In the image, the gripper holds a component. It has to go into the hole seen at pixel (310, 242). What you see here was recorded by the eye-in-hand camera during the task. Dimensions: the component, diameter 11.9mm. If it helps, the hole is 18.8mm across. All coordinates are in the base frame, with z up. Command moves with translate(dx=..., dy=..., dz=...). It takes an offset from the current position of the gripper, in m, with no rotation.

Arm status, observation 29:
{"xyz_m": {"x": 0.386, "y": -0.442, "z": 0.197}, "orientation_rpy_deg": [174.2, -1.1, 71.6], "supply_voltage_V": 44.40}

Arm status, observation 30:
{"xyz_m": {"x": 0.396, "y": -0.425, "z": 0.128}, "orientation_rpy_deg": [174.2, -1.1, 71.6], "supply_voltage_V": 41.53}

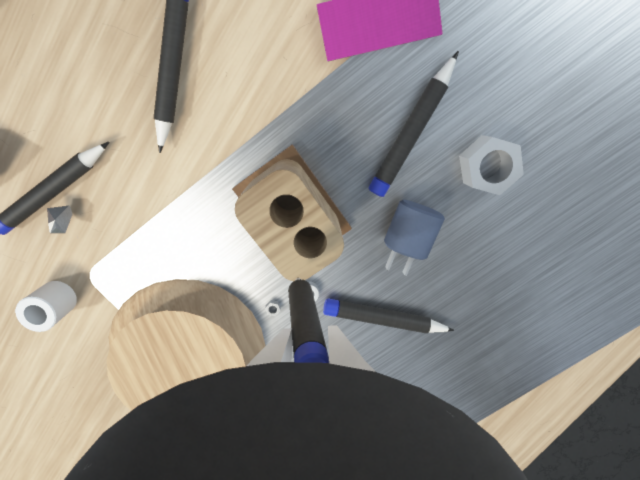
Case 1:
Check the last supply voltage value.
41.53 V

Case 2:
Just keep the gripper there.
translate(dx=0.000, dy=0.000, dz=0.000)

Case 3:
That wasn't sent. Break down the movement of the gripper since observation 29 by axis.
{"x": 0.010, "y": 0.017, "z": -0.069}
